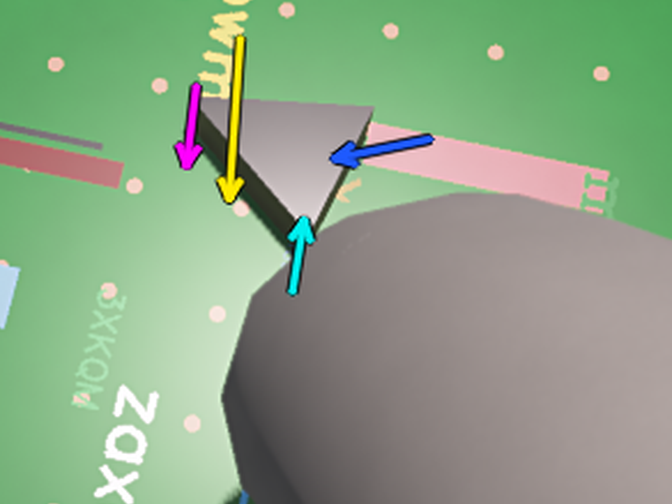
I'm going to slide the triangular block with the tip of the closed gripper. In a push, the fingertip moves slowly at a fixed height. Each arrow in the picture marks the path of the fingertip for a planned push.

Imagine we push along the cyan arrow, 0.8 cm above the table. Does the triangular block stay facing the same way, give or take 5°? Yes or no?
No

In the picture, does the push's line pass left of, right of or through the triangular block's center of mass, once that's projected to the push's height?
Right of it

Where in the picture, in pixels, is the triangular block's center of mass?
[288, 160]

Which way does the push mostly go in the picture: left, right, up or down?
up
